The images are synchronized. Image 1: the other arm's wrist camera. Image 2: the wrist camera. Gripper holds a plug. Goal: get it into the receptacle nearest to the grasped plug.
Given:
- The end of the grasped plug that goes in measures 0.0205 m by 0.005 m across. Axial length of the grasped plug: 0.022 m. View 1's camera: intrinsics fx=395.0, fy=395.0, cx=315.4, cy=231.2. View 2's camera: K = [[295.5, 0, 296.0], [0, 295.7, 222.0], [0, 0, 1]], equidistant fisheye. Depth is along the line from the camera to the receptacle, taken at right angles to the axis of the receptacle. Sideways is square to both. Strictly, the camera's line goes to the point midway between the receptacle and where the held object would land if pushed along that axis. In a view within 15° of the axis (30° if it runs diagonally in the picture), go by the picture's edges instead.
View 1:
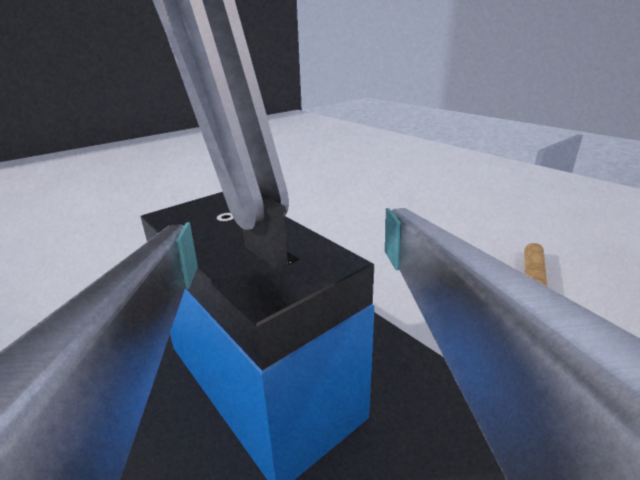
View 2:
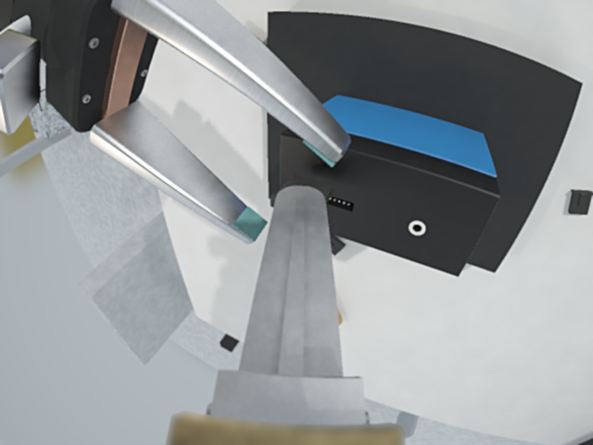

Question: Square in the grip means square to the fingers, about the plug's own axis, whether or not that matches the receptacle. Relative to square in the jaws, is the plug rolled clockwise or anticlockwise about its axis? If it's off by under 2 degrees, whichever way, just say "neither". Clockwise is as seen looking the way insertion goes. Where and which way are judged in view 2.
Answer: neither
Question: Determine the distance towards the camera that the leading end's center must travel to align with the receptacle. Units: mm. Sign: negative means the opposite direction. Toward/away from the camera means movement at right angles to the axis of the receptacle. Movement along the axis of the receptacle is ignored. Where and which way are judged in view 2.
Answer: -6.3
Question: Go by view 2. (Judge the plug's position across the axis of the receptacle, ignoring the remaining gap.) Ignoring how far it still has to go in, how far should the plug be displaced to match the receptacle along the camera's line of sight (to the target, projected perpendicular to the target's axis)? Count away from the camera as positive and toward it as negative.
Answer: +6.3 mm
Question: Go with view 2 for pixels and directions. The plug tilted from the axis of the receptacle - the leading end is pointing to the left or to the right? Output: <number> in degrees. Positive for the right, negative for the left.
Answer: -1
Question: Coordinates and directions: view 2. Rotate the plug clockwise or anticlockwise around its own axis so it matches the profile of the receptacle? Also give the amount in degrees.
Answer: 0 degrees
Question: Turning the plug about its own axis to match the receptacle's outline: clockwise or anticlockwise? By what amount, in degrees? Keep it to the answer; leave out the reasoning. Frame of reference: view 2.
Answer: 0 degrees
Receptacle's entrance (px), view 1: [278, 251]
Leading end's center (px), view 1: [265, 255]
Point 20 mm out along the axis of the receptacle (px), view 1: [274, 205]
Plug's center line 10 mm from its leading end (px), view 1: [262, 230]
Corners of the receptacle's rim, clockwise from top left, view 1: [258, 244], [269, 240], [300, 259], [288, 264]
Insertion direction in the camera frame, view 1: [0.03, 0.88, 0.47]
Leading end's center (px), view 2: [313, 184]
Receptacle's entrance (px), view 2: [333, 201]
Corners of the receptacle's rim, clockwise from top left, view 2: [314, 191], [354, 203], [352, 212], [314, 200]
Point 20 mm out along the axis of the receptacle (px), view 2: [318, 224]
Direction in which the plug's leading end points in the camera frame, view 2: [0.42, -0.57, 0.71]
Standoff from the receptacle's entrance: 7.1 mm
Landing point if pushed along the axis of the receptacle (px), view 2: [318, 177]
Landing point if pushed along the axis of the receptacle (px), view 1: [267, 272]
